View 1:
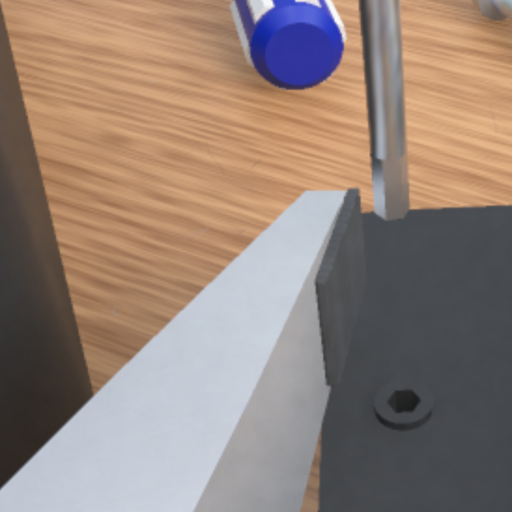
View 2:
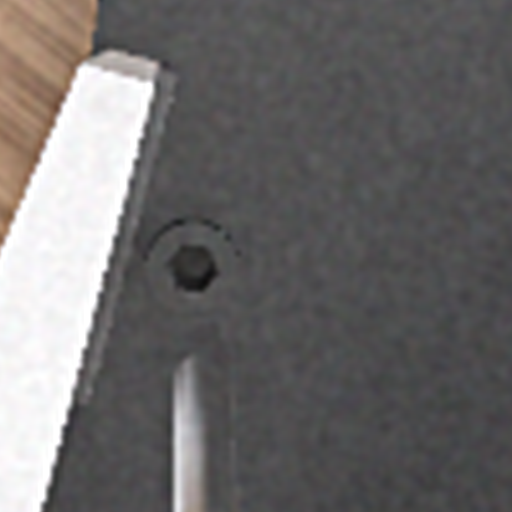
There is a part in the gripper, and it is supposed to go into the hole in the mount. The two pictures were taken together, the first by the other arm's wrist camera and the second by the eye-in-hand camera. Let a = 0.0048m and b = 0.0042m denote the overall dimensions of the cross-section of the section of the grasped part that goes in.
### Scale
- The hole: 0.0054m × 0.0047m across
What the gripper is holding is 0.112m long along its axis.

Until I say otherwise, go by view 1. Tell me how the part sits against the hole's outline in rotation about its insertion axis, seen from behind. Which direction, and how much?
Counterclockwise, 8 degrees
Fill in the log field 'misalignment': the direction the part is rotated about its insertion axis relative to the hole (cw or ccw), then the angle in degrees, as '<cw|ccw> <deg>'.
ccw 8
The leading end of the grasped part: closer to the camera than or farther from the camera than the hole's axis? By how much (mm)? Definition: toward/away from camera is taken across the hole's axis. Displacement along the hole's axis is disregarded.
farther, 3.2 mm
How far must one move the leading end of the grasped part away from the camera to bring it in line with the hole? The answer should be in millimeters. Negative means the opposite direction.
-3.2
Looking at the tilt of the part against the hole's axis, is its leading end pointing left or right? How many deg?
0 deg
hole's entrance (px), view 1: (403, 401)
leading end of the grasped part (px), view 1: (392, 212)
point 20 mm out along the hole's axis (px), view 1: (399, 305)
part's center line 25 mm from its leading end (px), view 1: (382, 43)
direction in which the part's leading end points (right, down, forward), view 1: [-0.03, 0.77, 0.64]
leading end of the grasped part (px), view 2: (200, 345)
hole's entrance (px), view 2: (192, 268)
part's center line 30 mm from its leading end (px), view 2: (204, 465)
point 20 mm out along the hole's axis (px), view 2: (195, 330)
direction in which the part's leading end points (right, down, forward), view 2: [0.01, -0.46, 0.89]
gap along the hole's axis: 34.3 mm
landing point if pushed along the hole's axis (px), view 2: (195, 237)
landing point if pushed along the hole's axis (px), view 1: (401, 386)
